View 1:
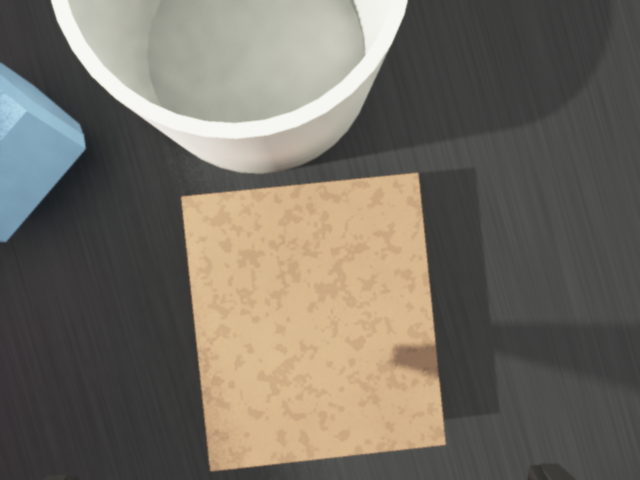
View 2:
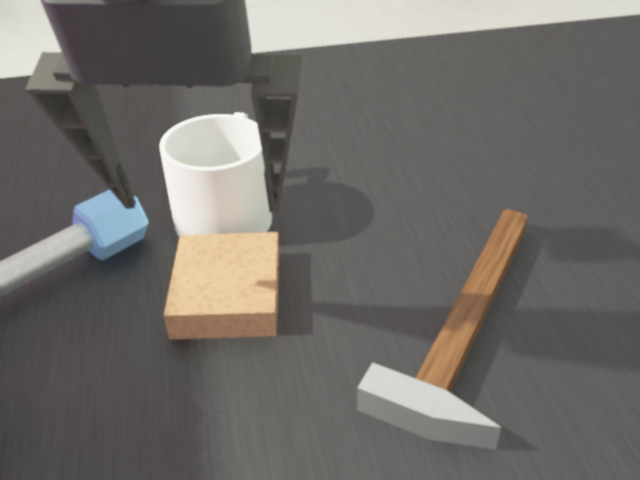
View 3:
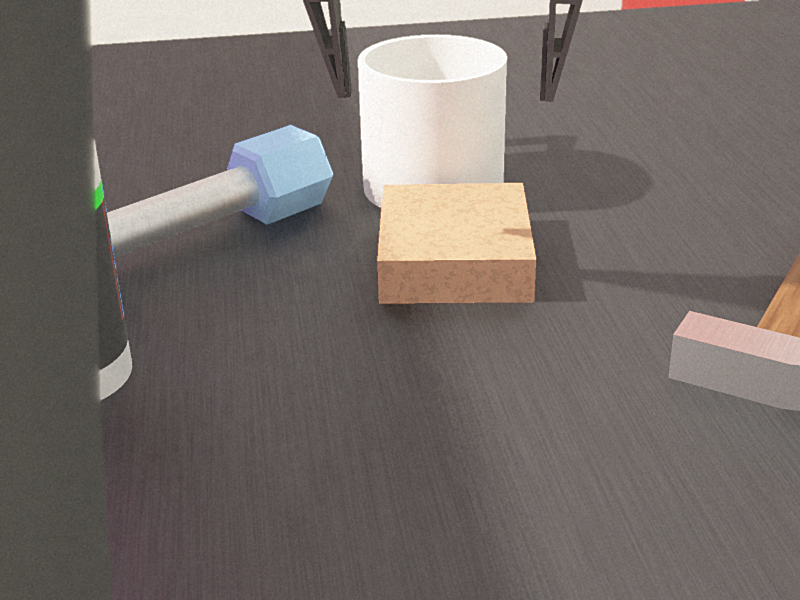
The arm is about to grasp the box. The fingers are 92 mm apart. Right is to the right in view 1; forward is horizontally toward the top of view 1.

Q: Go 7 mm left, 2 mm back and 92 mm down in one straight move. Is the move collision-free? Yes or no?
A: No
